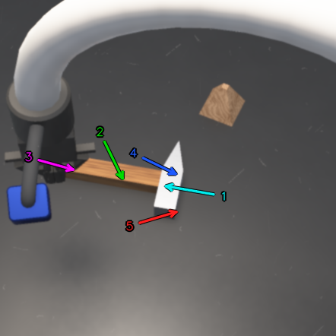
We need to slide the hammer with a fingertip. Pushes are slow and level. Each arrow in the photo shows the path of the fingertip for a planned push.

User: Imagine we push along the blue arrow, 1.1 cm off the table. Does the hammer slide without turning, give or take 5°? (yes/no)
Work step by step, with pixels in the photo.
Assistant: The push goes from (143, 158) to (175, 173).
In the photo, it goes mostly right.
The center of mass is at (164, 184).
The push's line passes above the center of mass.
Pushing right, above the center of mass, turns it clockwise.
Answer: no
